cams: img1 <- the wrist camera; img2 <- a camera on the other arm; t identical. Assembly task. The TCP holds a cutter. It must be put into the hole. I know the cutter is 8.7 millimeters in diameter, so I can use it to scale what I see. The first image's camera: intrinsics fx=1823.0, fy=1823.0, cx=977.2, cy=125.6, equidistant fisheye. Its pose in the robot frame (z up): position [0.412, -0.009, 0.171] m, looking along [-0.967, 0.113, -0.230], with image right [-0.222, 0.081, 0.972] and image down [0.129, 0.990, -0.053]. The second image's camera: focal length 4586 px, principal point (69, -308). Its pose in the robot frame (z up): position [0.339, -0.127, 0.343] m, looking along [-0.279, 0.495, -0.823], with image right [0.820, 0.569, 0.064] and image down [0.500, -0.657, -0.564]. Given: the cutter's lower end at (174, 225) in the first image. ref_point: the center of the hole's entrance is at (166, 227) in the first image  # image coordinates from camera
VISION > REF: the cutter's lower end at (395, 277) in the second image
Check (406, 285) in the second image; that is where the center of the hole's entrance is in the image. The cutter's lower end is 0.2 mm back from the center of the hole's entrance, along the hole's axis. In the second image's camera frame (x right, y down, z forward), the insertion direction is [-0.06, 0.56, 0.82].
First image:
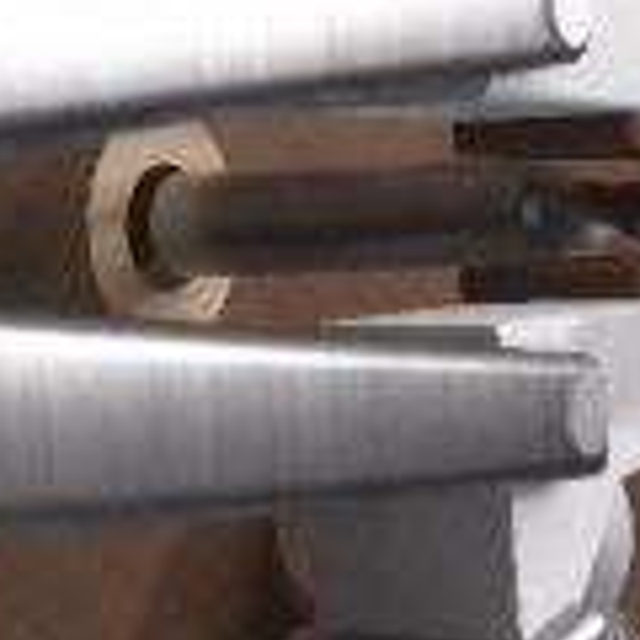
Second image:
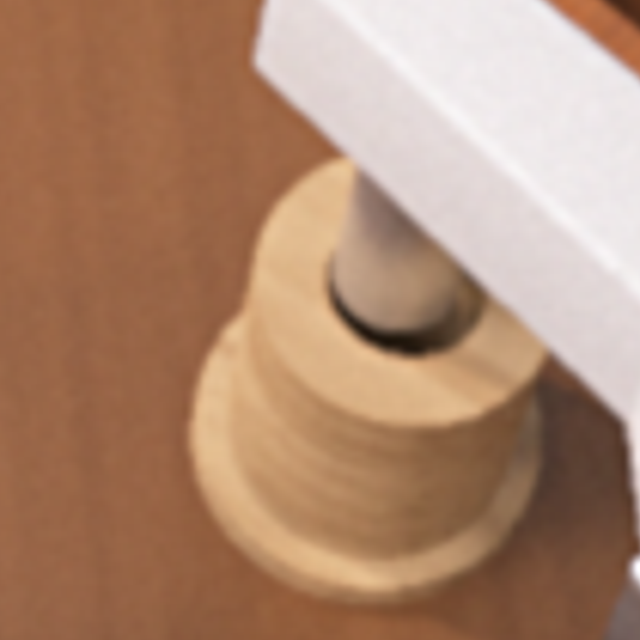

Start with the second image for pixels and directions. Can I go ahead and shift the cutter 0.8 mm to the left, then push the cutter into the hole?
Not yet. That move goes the wrong way. Shift the cutter 0.8 mm to the right. Then push it straight in.
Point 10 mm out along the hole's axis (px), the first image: (260, 224)
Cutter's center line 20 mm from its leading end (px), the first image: (369, 218)
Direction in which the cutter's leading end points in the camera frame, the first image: [-0.97, 0.05, 0.23]
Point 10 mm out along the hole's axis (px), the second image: (426, 214)
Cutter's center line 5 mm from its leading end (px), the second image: (405, 242)
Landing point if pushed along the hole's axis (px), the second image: (395, 278)
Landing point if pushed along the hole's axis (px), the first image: (172, 225)
